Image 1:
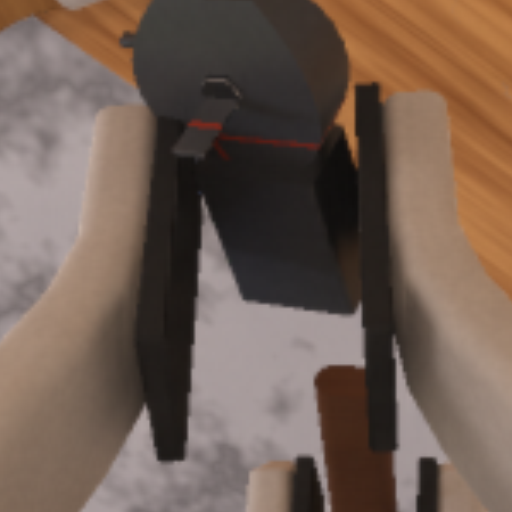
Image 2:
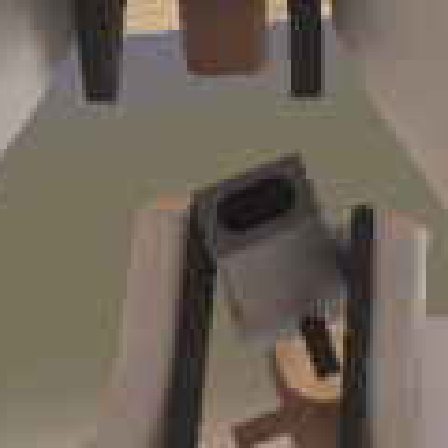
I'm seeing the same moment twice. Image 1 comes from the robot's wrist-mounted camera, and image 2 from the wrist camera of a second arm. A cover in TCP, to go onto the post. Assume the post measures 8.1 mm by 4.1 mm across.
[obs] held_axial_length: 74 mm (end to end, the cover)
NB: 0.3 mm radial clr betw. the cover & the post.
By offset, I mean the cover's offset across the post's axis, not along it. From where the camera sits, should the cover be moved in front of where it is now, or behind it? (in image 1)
behind
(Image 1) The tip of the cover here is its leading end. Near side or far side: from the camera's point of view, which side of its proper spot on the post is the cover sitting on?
Near side
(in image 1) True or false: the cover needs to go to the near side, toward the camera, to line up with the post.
False
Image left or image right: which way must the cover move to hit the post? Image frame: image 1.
Image right
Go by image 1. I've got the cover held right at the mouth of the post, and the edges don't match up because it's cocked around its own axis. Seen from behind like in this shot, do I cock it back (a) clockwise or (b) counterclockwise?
b
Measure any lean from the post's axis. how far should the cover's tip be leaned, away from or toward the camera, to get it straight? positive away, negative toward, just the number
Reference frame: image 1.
+6°
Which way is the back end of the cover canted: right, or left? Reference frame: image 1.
It's canted left.
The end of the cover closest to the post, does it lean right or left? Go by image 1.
It leans right.
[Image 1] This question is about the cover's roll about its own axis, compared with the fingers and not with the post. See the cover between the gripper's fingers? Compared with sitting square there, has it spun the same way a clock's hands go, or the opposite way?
It has spun the same way as a clock's hands, by 23°.
